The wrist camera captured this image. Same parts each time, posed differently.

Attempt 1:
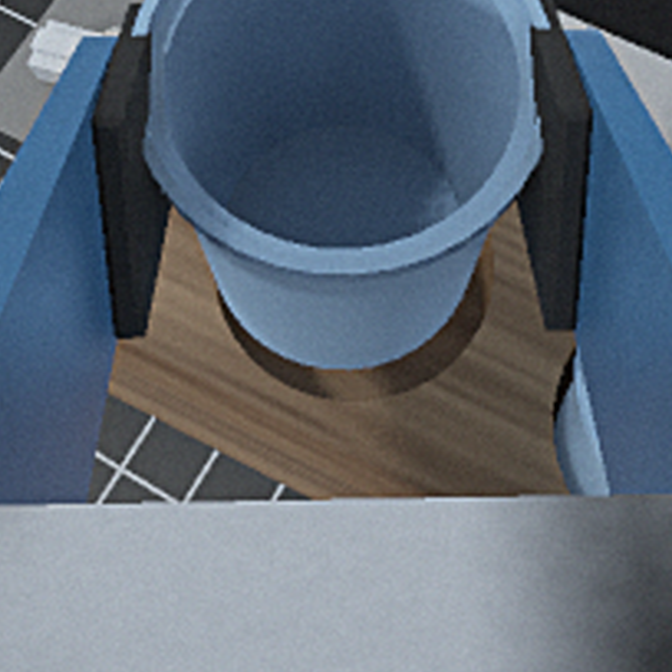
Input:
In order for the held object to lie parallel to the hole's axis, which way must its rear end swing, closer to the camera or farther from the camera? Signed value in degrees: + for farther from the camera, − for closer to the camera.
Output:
0
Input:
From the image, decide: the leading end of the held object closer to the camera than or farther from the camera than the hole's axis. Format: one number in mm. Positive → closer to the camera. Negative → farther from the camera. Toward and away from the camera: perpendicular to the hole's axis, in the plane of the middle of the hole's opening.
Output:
1.3
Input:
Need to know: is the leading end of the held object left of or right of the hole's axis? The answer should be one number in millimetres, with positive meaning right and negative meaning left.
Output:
-1.1
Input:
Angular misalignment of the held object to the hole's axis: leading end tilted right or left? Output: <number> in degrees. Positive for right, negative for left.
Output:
0

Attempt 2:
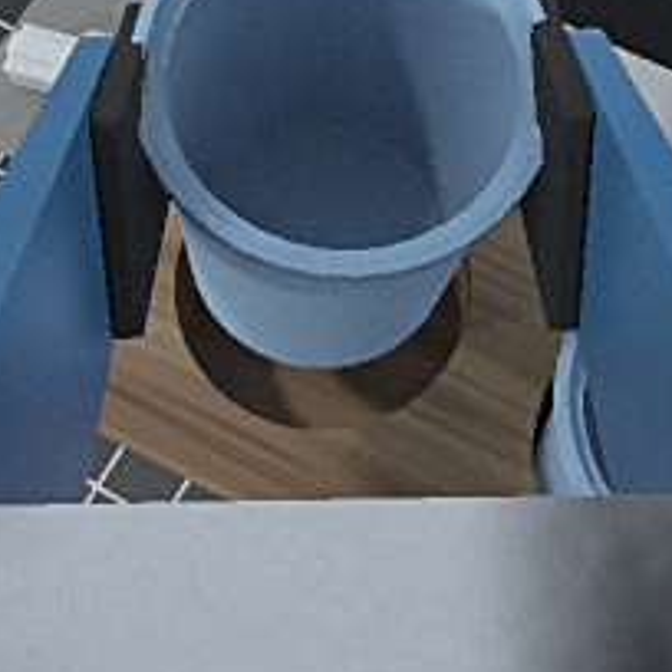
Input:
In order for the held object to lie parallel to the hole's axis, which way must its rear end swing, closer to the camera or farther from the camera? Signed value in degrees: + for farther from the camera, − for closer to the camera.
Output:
1
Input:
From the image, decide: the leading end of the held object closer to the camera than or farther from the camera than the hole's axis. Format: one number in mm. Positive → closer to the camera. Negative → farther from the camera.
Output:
-3.3
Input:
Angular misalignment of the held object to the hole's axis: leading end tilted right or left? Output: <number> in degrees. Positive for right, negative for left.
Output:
-4

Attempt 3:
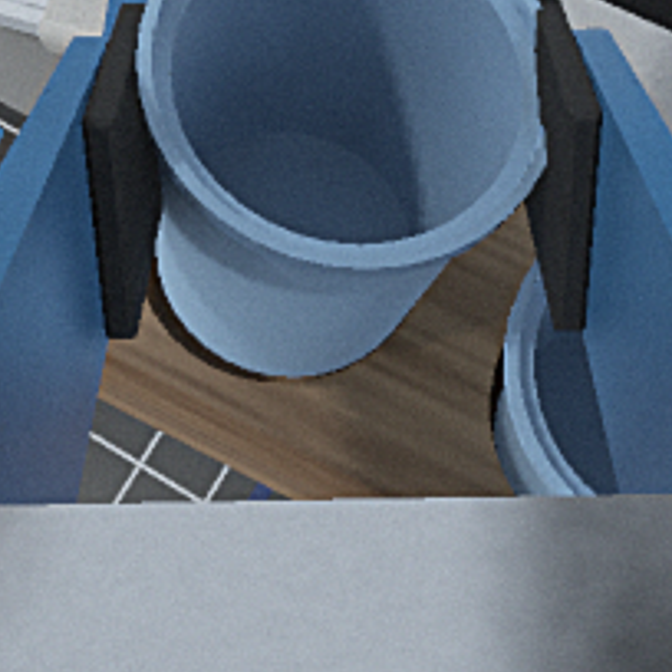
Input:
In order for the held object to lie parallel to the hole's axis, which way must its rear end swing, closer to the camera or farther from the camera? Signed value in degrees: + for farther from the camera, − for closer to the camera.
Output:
-3
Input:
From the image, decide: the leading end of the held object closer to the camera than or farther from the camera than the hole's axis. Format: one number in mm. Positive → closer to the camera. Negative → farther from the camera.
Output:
2.1
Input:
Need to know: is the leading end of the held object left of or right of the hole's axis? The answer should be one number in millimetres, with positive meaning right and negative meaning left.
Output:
0.5
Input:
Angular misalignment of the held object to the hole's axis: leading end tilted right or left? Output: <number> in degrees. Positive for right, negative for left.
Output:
-10

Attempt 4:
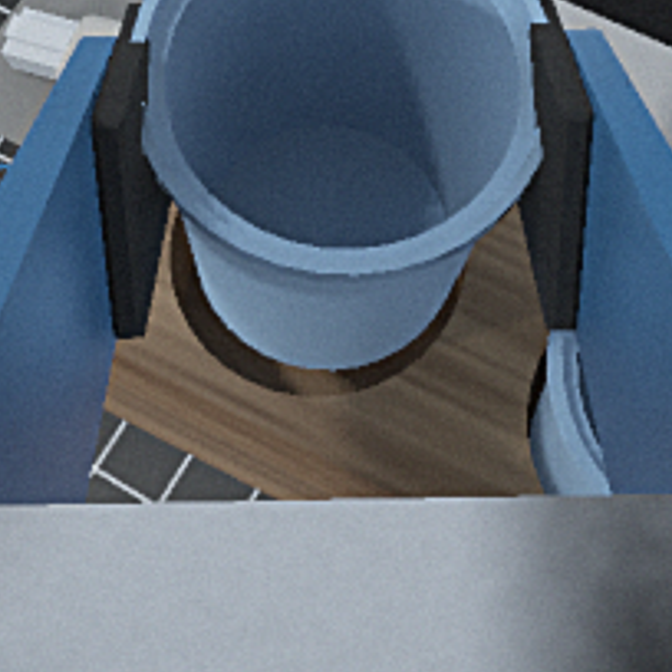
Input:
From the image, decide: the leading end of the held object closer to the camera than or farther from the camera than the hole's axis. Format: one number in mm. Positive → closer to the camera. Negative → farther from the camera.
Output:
0.0
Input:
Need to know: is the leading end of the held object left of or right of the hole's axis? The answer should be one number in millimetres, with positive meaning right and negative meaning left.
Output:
1.0
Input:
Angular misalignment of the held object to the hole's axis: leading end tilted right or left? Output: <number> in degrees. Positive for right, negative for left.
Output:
-3

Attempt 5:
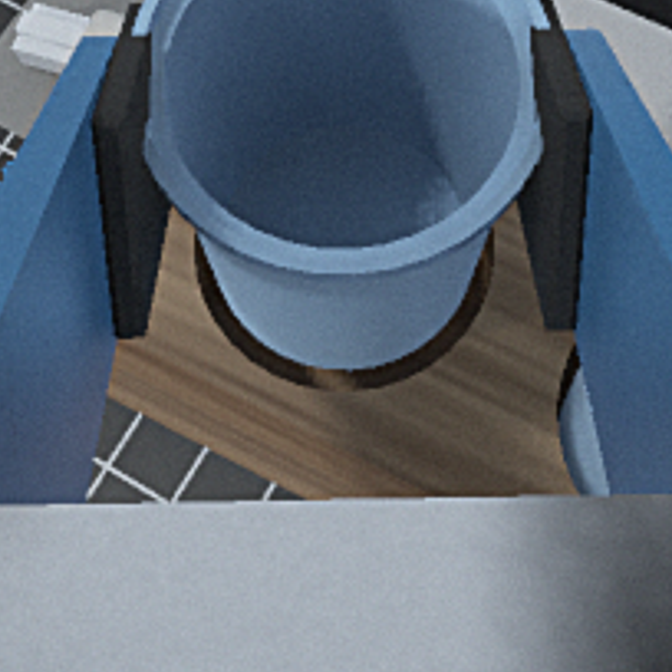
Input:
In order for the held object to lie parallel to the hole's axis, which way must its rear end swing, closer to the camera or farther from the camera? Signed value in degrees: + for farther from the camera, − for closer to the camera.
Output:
0
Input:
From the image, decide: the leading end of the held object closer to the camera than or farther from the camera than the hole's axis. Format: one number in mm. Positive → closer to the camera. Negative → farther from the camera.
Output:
0.0
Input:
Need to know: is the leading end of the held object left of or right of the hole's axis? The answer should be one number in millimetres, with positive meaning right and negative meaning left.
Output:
0.0
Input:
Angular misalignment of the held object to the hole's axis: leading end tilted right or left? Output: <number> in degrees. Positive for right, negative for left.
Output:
0

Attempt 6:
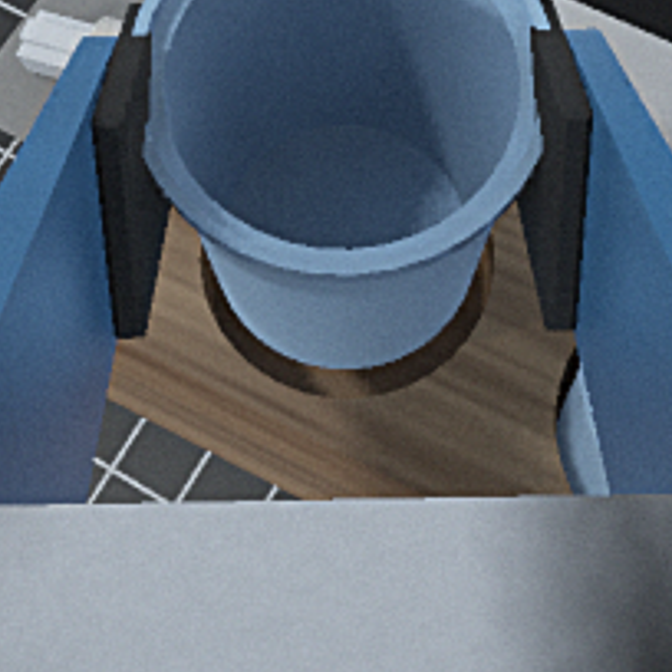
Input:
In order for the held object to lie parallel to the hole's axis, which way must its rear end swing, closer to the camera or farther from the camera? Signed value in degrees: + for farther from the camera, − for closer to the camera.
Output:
0
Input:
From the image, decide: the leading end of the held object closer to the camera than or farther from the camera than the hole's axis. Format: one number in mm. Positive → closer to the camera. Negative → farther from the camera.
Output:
0.0
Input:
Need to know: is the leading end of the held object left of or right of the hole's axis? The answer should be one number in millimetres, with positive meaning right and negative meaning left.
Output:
-0.1
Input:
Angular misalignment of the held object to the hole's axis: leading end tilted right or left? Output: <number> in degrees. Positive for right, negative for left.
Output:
0

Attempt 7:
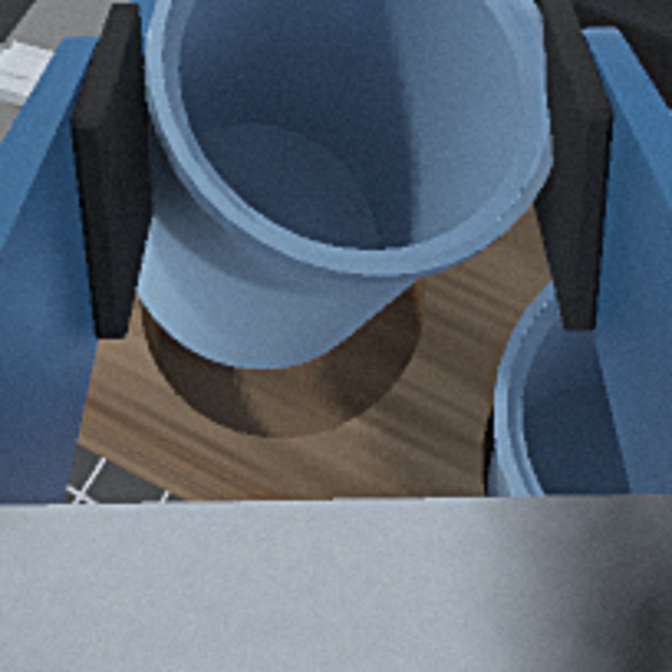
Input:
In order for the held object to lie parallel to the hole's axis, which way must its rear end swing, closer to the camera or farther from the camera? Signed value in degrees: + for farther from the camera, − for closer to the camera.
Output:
3
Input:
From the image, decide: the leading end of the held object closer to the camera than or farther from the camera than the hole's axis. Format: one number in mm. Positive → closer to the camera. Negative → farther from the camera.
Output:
-2.7
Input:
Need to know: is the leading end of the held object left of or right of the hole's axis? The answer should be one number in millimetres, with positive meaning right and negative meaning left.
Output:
-1.7
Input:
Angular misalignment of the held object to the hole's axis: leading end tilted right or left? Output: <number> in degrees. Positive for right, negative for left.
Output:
-15

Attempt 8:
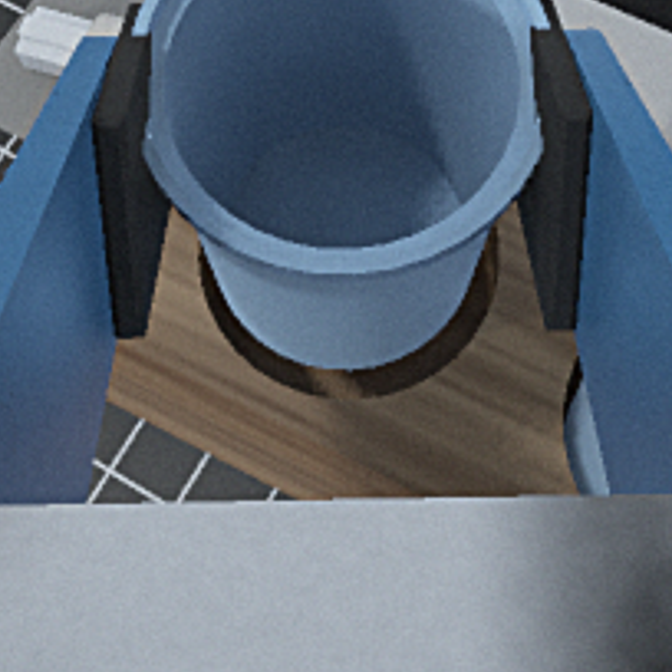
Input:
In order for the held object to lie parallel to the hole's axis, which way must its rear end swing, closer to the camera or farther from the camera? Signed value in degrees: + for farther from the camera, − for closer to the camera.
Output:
0
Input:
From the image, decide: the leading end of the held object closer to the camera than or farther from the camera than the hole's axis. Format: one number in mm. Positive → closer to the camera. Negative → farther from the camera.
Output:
-0.8
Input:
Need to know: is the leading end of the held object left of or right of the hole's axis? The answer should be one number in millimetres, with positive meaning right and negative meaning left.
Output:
-0.5
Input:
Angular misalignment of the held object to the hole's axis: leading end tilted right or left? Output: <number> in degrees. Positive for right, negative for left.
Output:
0
